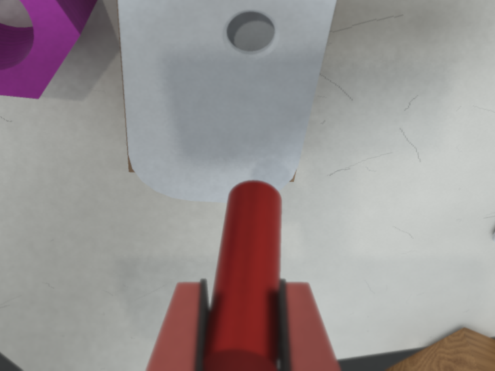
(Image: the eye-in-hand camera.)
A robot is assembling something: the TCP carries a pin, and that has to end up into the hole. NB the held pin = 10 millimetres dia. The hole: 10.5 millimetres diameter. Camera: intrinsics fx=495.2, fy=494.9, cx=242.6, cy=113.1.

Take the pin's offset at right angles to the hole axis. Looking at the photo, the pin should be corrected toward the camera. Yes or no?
Yes

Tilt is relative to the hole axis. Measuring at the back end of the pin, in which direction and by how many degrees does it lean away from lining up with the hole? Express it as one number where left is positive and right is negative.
+5°

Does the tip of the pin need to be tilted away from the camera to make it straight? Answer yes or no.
no

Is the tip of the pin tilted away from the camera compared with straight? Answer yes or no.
yes

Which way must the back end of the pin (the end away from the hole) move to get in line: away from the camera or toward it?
Away from the camera
